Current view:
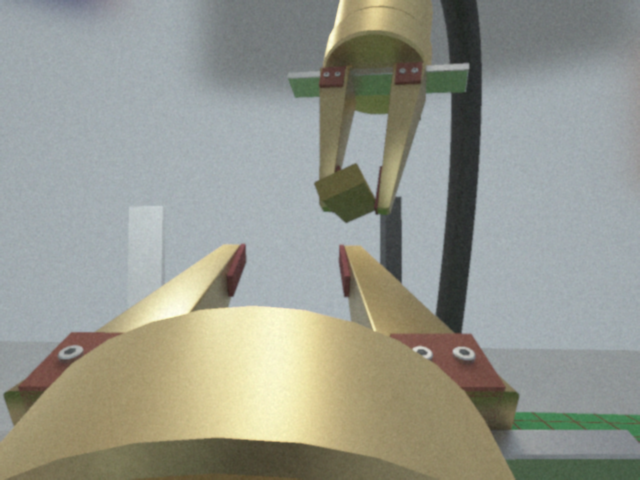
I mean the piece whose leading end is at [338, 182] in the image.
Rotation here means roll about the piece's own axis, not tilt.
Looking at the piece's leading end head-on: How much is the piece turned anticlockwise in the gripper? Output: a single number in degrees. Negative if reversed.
27
